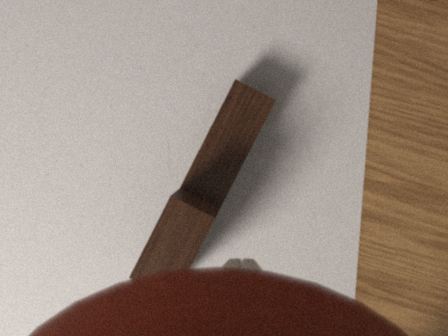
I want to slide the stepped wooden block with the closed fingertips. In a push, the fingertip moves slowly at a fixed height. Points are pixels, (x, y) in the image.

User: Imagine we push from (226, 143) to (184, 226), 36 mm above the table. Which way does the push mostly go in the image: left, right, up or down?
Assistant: down

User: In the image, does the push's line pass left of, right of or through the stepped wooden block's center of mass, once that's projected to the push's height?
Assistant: Through it

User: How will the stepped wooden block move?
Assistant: It slides along with almost no turn.
